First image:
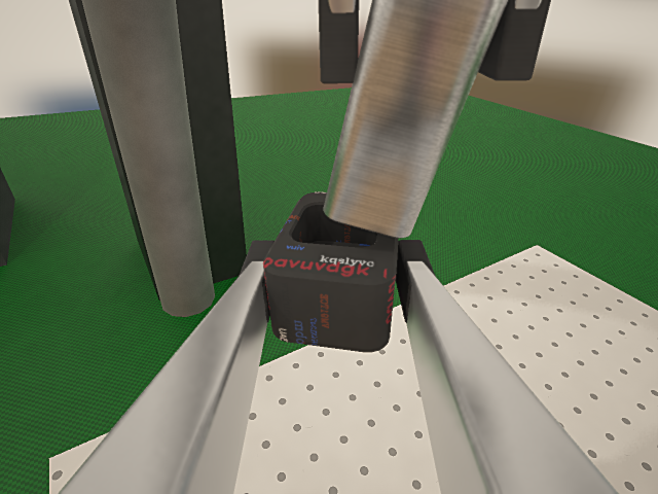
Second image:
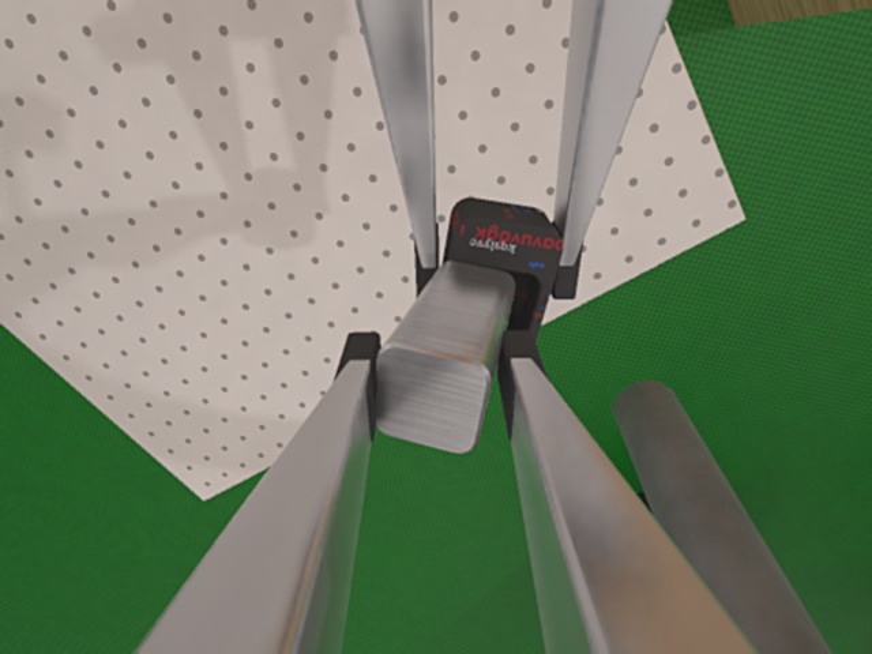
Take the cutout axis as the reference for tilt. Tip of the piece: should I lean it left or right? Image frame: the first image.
Right.
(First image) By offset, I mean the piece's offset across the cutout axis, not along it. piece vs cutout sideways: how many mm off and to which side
10.7 mm, right
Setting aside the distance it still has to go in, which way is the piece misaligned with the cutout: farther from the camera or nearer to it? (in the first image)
Nearer
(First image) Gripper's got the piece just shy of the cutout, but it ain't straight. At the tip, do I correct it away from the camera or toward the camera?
Toward
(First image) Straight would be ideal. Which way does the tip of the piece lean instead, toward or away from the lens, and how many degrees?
Away from the lens, 3.6°
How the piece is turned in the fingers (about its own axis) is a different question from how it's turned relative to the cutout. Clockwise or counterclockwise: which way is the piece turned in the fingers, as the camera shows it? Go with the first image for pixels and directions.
clockwise
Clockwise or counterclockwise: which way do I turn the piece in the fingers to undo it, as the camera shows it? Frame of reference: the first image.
counterclockwise
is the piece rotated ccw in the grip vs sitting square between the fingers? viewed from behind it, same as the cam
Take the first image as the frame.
no
